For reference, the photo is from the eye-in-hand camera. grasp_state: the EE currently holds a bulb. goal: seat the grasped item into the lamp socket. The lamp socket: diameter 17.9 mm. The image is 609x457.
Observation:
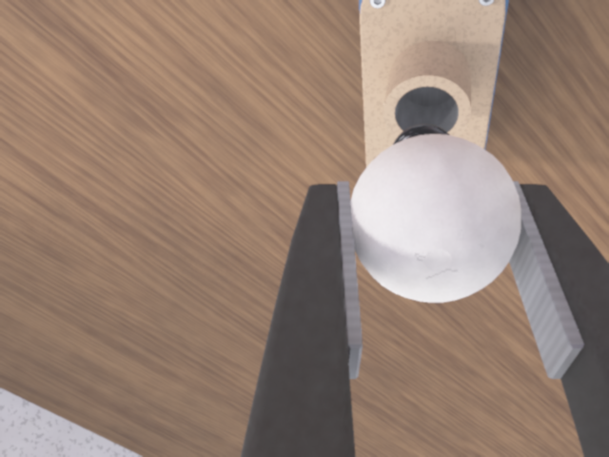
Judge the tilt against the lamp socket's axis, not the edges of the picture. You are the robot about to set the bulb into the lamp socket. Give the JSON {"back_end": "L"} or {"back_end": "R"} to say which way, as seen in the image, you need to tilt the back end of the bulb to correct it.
{"back_end": "L"}
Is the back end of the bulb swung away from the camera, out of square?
No
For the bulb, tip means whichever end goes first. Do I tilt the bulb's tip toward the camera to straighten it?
Yes.
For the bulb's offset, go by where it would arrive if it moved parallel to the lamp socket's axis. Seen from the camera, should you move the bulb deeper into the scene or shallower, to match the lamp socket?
Deeper
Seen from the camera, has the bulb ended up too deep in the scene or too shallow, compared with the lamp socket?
Too shallow
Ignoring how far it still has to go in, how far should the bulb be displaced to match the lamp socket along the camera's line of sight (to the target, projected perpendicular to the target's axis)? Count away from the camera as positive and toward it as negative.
+3 mm
